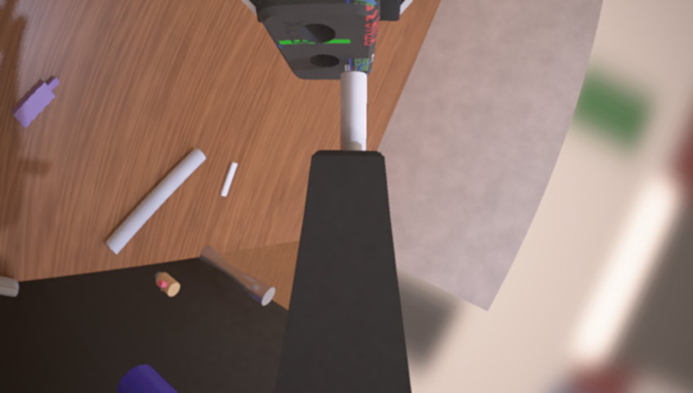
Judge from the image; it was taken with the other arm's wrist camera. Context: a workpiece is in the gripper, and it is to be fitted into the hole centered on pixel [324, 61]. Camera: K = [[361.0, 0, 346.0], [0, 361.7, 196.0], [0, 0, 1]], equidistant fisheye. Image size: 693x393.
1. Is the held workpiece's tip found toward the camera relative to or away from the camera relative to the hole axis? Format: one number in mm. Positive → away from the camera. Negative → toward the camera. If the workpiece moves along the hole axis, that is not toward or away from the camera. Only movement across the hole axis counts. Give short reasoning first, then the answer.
Leading end at (353, 73), hole at (324, 61)
Gap along the axis ≈ 3.6 mm
Pushed straight in, it lands at (353, 60)
Its miss has a component of 0.9 px toward the camera
Scale that way ≈ 1.18 px/mm
Offset = 0.9 / 1.18 = 0.8 mm
Answer: -0.8

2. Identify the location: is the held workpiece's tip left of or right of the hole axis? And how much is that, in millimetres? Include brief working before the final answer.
Leading end at (353, 73), hole at (324, 61)
Gap along the axis ≈ 3.6 mm
Pushed straight in, it lands at (353, 60)
Its miss has a component of 29.3 px right
Scale that way ≈ 3.87 px/mm
Offset = 29.3 / 3.87 = 7.6 mm
Answer: right, 7.6 mm

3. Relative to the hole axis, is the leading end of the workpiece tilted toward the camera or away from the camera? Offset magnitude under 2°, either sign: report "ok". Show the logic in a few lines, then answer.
If it were straight, the workpiece would be seen about 74° from end-on
It's seen about 80° from end-on
Its back end leans 80 - 74 = 6° away from the camera, so its leading end points toward the camera
Answer: toward

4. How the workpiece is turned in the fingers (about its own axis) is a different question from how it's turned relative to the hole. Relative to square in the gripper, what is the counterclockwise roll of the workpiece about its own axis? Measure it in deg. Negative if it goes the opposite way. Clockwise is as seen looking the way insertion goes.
5

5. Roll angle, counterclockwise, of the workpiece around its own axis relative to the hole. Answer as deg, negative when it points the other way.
5

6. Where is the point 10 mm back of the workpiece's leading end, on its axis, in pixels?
(353, 112)

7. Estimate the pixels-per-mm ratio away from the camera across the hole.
1.2

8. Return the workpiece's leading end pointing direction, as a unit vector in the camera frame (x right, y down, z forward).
[0.01, -0.99, -0.16]

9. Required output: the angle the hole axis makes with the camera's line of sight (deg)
72°

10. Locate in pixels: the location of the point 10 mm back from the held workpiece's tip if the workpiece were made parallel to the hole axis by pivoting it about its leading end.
(353, 111)

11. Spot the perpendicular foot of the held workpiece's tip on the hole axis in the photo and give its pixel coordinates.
(324, 74)
